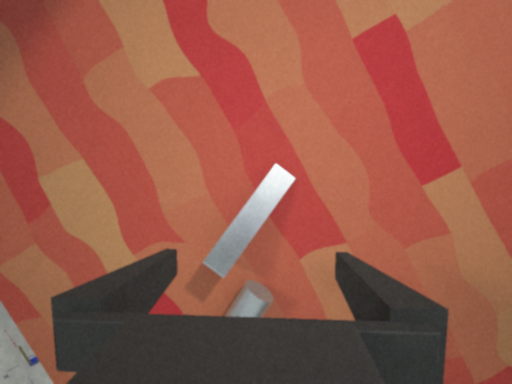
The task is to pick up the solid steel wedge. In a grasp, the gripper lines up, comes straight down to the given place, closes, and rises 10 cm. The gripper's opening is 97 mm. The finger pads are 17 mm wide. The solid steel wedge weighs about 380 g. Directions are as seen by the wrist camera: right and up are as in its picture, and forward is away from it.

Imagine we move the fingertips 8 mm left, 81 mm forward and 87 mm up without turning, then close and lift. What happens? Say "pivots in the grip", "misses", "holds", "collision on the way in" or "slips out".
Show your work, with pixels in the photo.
Open fingertips: [194, 145] and [300, 144]
Their height above the table: 10 mm
Way in: clear.
Between the pads: nothing. They close 26 mm to the side of it.
Answer: misses

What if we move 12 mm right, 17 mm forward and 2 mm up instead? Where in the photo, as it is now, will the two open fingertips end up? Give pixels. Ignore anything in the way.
[201, 251] and [345, 254]

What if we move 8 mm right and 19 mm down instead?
[190, 291] and [348, 296]

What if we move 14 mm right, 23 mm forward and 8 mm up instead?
[206, 241] and [344, 243]

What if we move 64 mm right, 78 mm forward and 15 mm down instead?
[272, 254] and [380, 256]
